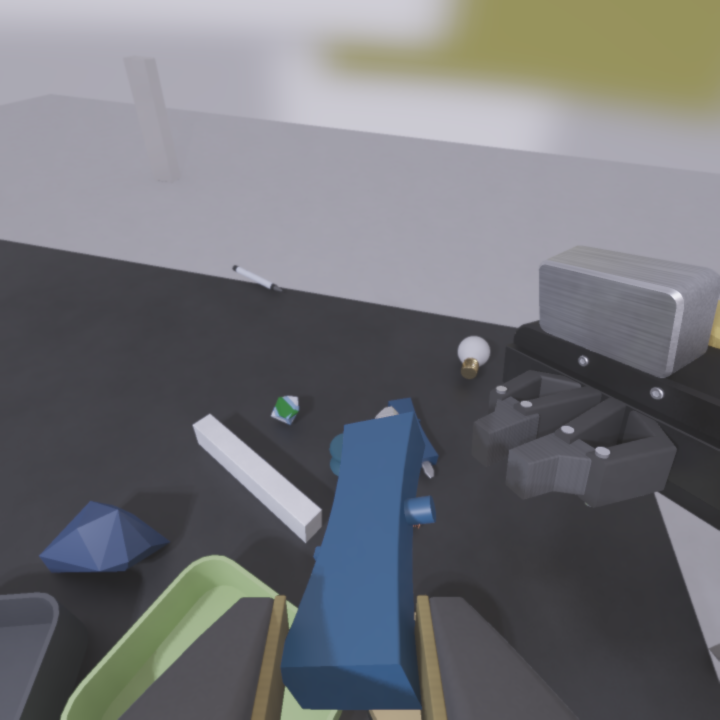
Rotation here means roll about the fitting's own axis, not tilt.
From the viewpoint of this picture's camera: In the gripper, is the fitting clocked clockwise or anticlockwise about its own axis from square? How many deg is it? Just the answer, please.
19 degrees anticlockwise

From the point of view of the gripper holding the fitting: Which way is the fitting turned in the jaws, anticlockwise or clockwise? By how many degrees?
19 degrees anticlockwise
